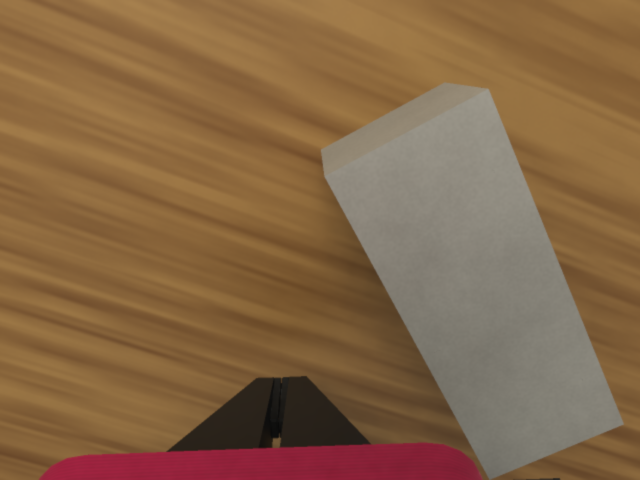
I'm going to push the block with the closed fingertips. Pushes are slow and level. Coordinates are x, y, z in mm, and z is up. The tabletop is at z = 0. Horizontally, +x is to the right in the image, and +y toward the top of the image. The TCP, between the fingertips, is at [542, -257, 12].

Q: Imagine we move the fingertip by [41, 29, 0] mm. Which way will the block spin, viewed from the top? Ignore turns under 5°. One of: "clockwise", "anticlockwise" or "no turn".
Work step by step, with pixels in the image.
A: The push goes from [282, 385] to [443, 285].
In the image, it goes mostly right.
The center of mass is at [467, 282]. Projected to the push's height, it's at [462, 275].
The push's line passes through the center of mass.
Pushing right, through the center of mass, slides it with almost no turn.
Answer: no turn

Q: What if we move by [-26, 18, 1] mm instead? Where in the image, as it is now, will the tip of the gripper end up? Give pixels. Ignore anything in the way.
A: [178, 328]

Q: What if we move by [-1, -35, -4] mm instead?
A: [283, 474]
